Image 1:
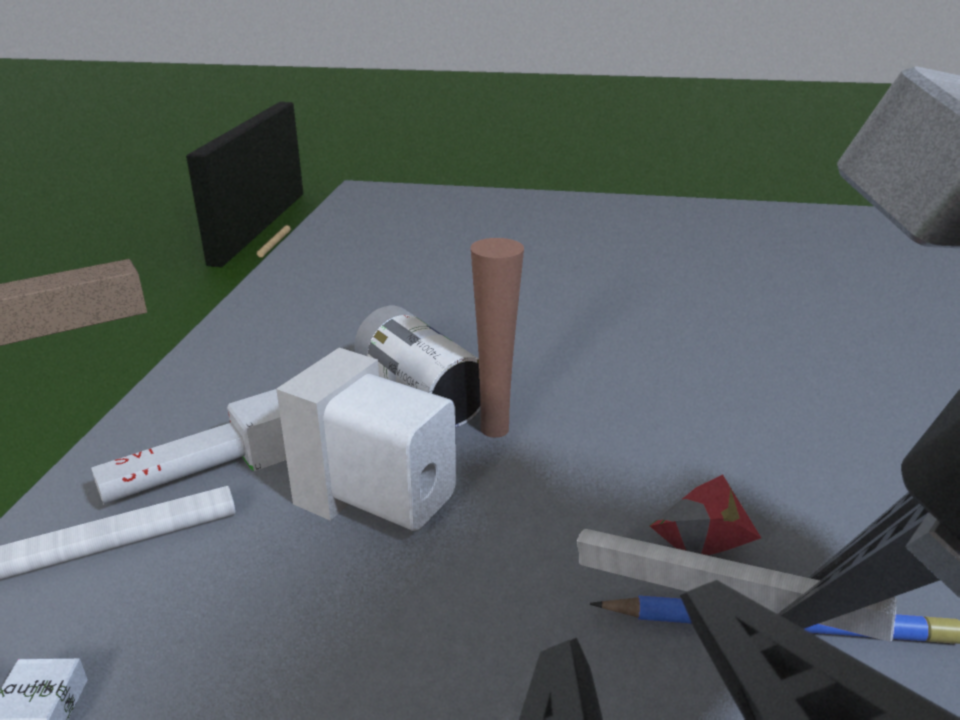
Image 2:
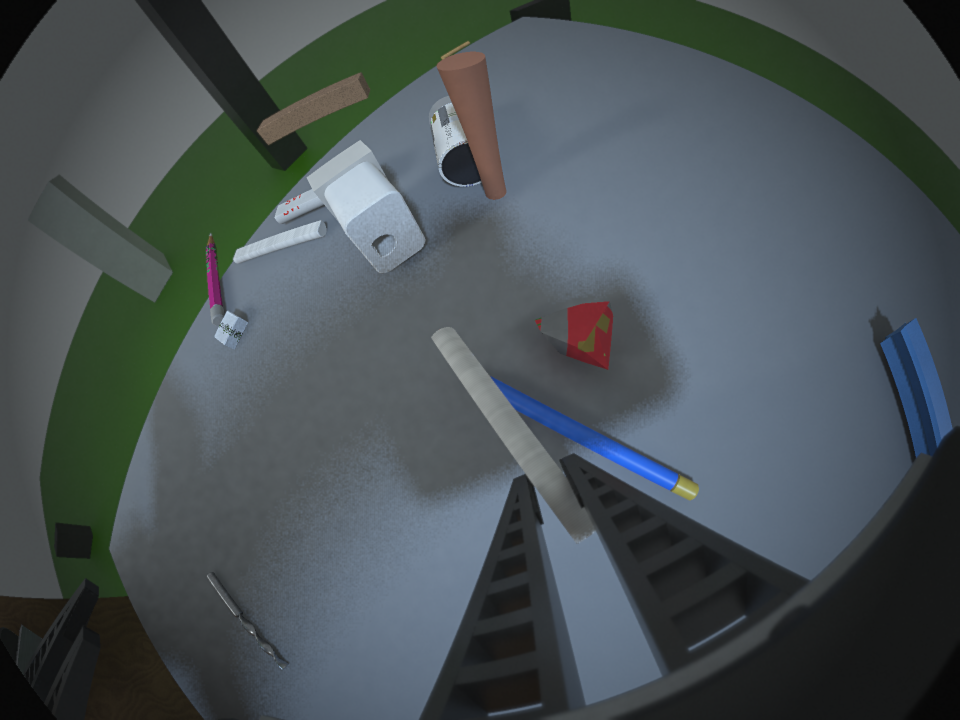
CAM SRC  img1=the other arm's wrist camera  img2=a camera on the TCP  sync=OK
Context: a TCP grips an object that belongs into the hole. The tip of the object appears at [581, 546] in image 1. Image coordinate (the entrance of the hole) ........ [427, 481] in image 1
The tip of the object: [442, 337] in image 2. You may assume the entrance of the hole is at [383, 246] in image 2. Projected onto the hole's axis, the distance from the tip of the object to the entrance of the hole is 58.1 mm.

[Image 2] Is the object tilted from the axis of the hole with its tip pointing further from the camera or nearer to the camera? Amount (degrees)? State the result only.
further, 9.6 degrees

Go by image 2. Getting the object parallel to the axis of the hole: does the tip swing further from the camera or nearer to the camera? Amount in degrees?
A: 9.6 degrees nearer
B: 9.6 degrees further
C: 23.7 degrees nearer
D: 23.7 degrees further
A

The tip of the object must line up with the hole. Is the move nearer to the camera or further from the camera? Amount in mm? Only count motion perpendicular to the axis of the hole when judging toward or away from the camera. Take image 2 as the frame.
nearer, 1 mm

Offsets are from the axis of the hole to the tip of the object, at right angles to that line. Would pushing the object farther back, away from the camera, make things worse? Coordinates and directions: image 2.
Yes

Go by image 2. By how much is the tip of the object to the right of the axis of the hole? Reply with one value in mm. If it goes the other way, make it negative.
-1

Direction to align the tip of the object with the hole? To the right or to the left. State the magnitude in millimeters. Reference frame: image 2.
right, 1 mm
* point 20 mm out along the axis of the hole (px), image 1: [477, 501]
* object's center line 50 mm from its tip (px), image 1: [749, 585]
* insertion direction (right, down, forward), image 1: [-0.86, -0.25, 0.44]
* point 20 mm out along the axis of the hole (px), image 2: [401, 272]
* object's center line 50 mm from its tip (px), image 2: [517, 443]
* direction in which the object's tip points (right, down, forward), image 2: [-0.52, -0.68, 0.52]
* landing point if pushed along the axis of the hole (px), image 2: [381, 249]
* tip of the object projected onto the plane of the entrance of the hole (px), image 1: [424, 485]

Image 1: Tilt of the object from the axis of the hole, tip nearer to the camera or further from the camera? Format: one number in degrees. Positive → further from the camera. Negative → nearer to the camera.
+6.2

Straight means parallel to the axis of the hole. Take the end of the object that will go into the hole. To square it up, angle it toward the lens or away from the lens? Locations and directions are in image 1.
Toward the lens
